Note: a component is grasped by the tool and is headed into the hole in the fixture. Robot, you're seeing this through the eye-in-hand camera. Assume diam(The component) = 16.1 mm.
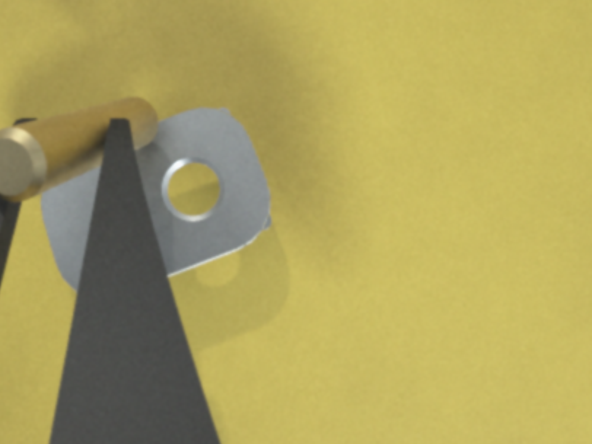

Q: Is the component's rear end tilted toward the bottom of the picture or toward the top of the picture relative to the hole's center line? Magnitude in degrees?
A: 19° down
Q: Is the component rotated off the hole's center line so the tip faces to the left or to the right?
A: right
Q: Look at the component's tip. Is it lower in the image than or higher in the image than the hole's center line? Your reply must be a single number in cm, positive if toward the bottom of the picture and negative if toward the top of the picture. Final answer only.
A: -2.1
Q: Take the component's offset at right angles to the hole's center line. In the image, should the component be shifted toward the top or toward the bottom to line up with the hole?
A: Toward the bottom
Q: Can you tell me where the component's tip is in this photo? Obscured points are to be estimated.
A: (136, 121)
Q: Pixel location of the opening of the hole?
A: (193, 188)
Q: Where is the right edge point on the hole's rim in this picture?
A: (219, 188)
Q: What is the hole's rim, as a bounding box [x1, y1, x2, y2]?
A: [166, 162, 219, 215]
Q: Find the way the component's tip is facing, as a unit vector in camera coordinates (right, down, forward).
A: [0.28, -0.10, 0.95]
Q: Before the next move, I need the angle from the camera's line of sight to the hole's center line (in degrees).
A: 9
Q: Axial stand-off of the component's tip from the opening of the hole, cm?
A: Hard to tell from nearly end-on: about 0 to 1.9 cm. A look from the side would settle it.
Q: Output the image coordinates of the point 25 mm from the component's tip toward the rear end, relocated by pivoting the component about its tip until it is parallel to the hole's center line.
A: (117, 103)
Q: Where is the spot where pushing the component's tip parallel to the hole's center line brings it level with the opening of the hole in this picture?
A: (140, 125)
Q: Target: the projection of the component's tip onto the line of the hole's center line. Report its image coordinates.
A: (190, 186)
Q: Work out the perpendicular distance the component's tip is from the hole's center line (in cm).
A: 2.7
